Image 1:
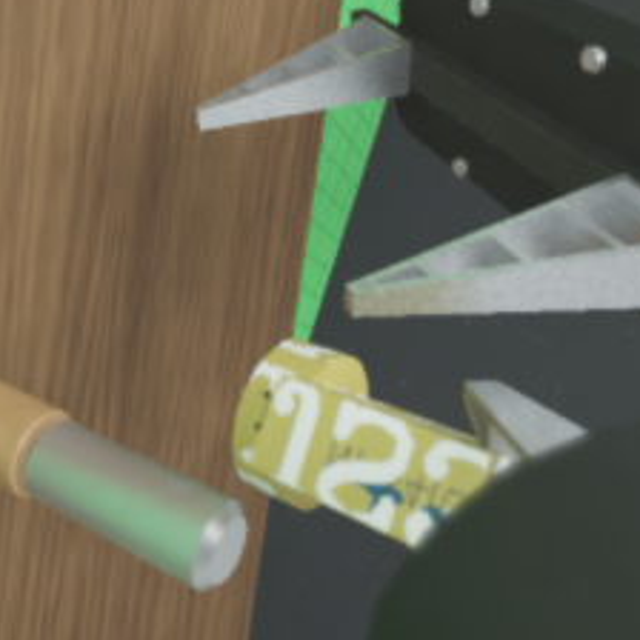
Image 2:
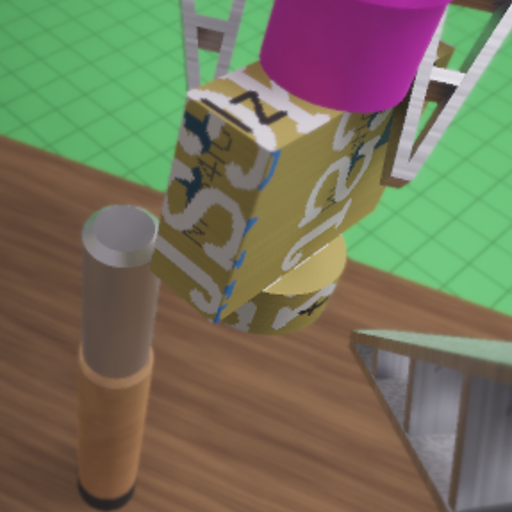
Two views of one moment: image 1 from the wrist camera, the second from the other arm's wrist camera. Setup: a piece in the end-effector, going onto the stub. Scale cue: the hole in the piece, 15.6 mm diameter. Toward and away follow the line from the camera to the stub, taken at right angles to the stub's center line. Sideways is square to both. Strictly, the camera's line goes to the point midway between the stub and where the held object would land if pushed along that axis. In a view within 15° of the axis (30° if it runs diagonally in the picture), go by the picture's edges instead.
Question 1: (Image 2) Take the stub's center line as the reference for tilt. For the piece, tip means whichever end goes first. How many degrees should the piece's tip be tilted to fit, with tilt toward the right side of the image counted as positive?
3°
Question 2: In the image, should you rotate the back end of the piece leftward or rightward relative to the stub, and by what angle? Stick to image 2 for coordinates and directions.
Leftward, 3°
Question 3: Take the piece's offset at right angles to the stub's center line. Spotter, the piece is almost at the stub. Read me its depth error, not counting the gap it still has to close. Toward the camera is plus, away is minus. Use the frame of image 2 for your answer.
+9.4 mm
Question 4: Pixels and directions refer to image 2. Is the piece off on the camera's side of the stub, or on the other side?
the camera's side
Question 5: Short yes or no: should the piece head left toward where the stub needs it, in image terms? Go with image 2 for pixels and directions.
Yes
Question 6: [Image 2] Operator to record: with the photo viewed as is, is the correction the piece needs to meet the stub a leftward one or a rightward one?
Leftward
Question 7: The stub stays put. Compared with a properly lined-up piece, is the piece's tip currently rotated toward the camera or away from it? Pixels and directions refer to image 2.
The tip is rotated 6° toward the camera.
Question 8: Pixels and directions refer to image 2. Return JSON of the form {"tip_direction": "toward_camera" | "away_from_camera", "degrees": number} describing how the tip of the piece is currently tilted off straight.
{"tip_direction": "toward_camera", "degrees": 6}
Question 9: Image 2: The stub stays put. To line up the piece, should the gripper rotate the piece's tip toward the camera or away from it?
Rotate the tip 6° away from the camera.
